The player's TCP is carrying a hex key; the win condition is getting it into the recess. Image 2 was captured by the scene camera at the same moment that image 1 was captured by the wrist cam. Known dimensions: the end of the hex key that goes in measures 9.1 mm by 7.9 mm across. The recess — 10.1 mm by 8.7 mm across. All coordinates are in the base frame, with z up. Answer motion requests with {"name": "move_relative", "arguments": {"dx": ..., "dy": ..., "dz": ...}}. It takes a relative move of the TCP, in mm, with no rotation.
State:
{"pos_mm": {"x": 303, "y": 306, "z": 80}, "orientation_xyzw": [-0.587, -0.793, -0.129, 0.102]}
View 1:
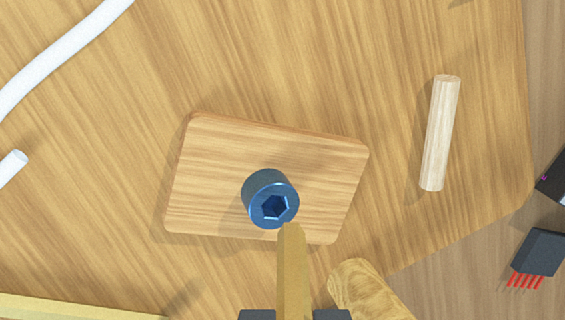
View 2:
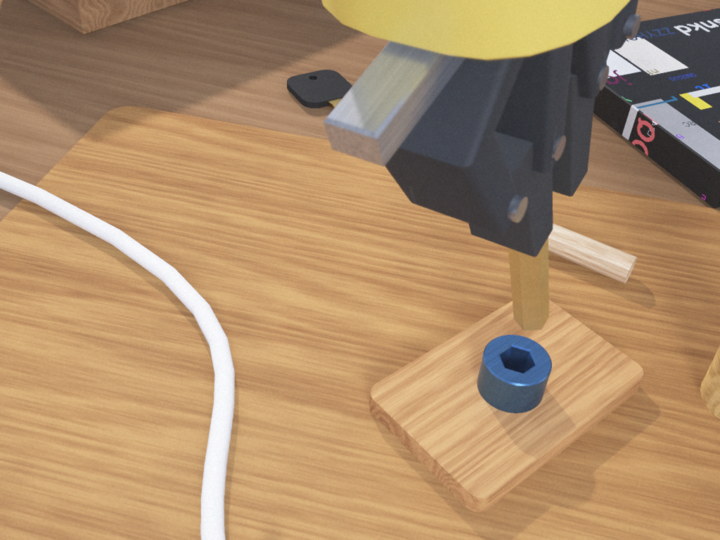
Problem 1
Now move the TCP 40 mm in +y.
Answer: {"name": "move_relative", "arguments": {"dx": 0, "dy": 40, "dz": 0}}
